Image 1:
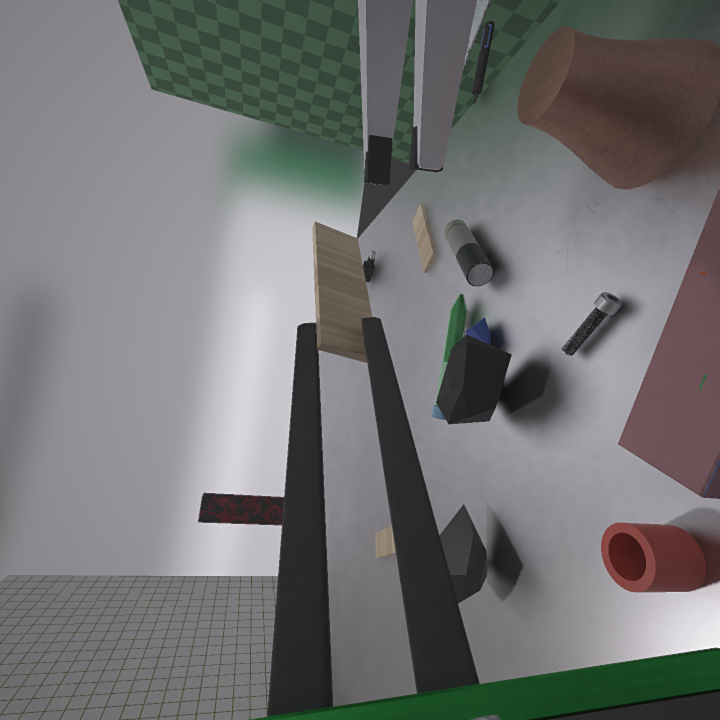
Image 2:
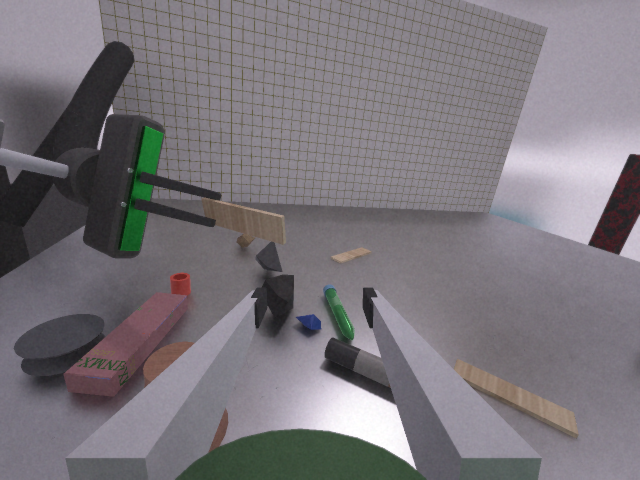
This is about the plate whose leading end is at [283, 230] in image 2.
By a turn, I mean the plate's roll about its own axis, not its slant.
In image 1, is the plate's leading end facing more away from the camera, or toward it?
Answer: away

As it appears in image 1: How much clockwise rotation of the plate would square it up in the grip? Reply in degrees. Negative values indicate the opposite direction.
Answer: -28

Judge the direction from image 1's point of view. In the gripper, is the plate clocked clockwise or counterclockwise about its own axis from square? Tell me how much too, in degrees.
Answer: clockwise, 28°

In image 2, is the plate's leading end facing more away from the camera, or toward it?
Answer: toward

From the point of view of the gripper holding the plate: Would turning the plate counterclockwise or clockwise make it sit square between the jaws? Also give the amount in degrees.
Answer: counterclockwise, 28°

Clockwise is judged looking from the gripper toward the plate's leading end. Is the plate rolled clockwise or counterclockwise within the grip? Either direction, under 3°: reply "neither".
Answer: clockwise
